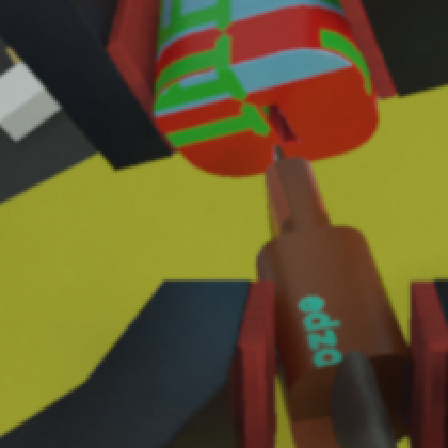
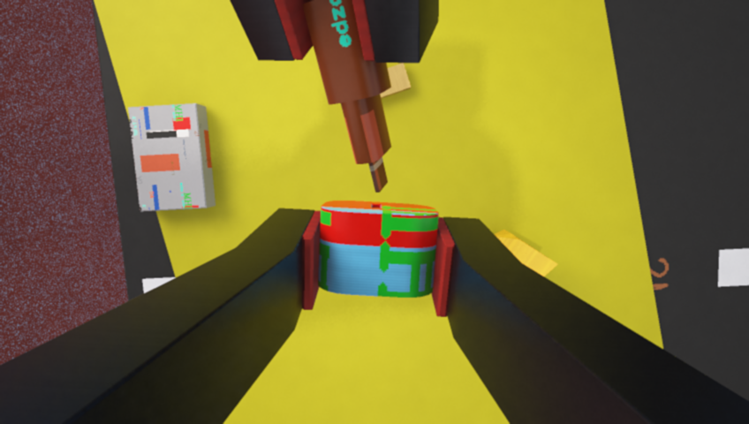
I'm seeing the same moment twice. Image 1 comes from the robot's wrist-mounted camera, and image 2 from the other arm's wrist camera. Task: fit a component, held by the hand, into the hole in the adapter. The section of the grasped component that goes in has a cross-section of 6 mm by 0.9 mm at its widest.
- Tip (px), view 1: (279, 166)
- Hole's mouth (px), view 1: (279, 125)
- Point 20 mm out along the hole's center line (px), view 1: (281, 279)
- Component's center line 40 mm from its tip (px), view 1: (361, 431)
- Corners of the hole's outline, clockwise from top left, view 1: (260, 108), (275, 104), (297, 141), (282, 144)
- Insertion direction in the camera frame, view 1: [-0.04, -0.87, 0.49]
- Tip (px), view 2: (381, 187)
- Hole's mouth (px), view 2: (376, 205)
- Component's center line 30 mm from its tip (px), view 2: (347, 40)
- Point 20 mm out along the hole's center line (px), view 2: (381, 108)
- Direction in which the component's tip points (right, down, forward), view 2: [0.22, 0.91, 0.36]
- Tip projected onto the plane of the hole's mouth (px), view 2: (380, 204)
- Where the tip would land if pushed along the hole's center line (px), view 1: (278, 139)
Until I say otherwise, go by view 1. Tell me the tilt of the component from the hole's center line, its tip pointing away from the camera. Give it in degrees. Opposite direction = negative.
19.0
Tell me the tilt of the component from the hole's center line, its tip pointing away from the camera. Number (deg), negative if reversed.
19.0
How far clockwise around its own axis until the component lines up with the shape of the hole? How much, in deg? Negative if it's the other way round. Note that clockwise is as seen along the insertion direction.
-19.2
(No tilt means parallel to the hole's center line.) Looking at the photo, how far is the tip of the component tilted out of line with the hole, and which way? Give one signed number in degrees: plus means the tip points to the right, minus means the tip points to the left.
-9.6°
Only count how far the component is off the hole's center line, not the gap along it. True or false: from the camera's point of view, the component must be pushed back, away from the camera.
False
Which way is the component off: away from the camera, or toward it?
away
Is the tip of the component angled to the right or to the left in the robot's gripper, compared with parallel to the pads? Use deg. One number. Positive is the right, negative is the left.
-11.9
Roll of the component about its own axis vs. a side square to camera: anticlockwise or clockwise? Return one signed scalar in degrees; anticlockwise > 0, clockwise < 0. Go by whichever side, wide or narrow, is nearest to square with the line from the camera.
-10.3
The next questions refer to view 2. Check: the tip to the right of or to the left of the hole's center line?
Right
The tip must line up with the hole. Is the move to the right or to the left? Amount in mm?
Left, 1 mm
